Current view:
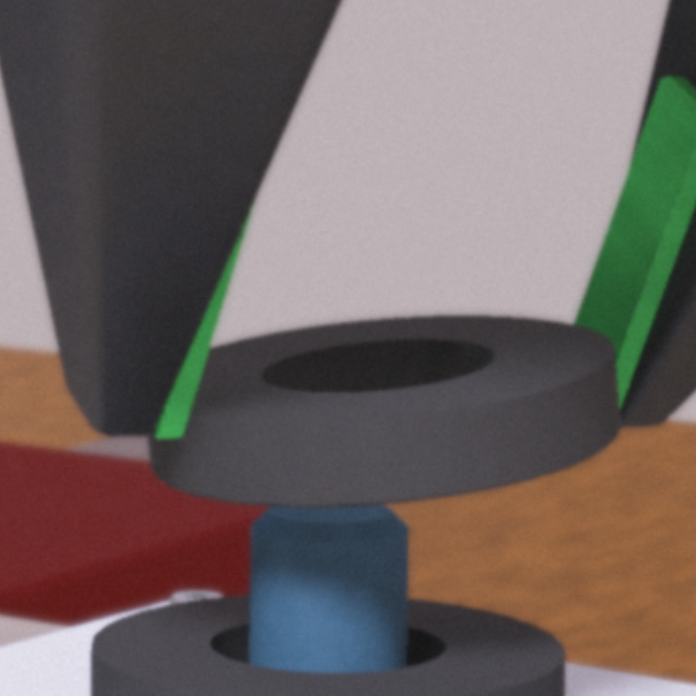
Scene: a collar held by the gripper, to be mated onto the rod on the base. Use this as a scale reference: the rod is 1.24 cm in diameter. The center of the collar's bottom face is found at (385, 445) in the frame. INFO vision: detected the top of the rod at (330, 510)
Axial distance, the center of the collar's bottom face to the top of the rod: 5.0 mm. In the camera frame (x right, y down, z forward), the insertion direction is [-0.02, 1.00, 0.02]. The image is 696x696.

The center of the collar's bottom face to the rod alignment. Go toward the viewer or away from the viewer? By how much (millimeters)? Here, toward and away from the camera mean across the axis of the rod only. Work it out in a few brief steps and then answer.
Leading end at (385, 445), rod at (330, 510)
Gap along the axis ≈ 5.0 mm
Pushed straight on, it lands at (384, 507)
Its miss has a component of 4.1 px away from the viewer
Scale that way ≈ 2.42 px/mm
Offset = 4.1 / 2.42 = 1.7 mm
Answer: 1.7 mm toward
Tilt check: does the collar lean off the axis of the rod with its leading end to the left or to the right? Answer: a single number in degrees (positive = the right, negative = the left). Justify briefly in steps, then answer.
Leading end at (385, 445)
10 mm back along its center line: (374, 321)
If it were straight, that would be at (387, 319)
The difference has a component of 13.2 px to the left
At about 12.68 px/mm, that's 13.2 / 12.68 = 1.0 mm
Its back end leans asin(1.0 / 10) = 6° that way, so its leading end points to the right
Answer: 6
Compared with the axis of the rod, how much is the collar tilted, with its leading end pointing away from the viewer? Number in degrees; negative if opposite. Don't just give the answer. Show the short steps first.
If it were straight, the collar would be seen about 80° from end-on
It's seen about 76° from end-on
Its back end leans 80 - 76 = 4° toward the viewer, so its leading end points away from the viewer
Answer: 4
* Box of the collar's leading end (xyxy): [151, 390, 619, 508]
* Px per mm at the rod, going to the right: 12.7
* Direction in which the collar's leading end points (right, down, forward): [0.09, 0.99, 0.09]
